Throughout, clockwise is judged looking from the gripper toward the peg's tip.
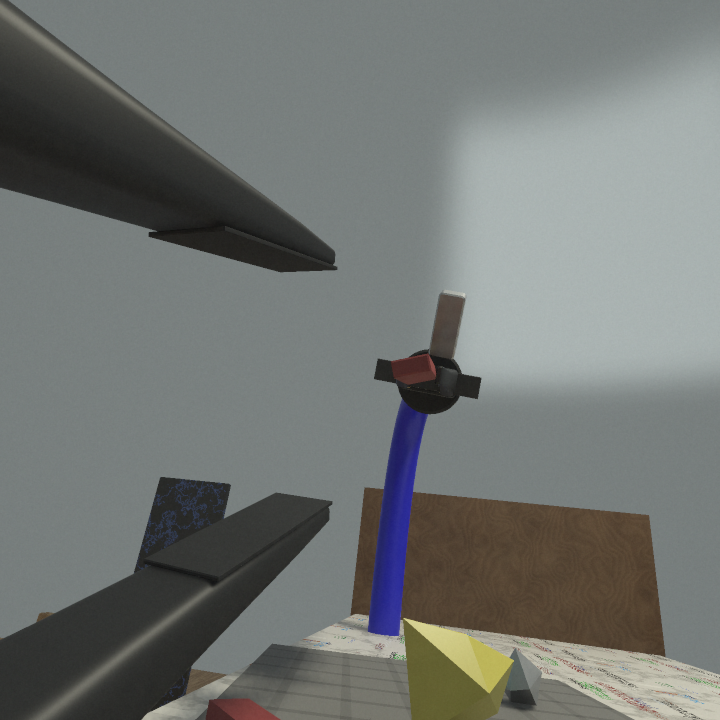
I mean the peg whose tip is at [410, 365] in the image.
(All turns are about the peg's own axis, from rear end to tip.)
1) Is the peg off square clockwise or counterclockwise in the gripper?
Clockwise

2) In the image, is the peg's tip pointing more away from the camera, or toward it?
Toward

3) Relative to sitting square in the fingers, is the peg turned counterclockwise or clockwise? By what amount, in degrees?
22° clockwise
